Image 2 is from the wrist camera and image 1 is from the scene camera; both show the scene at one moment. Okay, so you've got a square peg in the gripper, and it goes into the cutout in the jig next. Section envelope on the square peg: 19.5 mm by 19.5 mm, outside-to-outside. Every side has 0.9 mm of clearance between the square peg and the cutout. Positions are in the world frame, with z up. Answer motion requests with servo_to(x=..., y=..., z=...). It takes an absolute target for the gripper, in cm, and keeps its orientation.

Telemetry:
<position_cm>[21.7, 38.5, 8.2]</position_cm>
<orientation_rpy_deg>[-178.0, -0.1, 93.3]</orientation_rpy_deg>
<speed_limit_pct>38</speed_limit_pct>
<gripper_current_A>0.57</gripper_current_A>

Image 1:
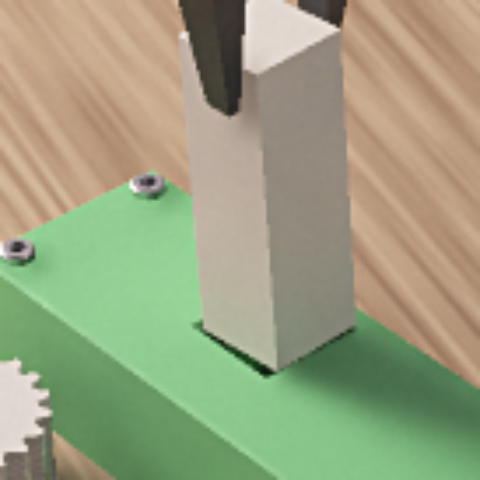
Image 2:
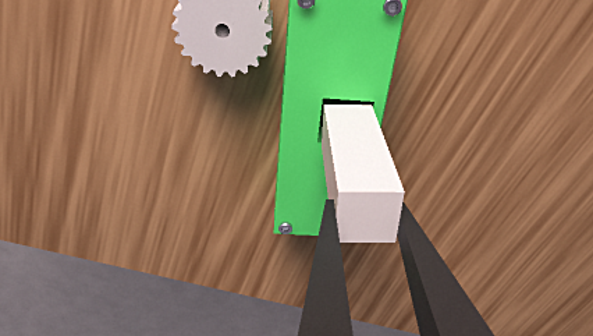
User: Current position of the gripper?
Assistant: [21.7, 38.5, 8.2]
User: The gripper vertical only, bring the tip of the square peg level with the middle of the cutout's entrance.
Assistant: servo_to(x=21.7, y=38.5, z=8.1)
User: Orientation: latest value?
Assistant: [-178.0, -0.1, 93.3]
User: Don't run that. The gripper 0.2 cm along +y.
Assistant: servo_to(x=21.7, y=38.7, z=8.2)
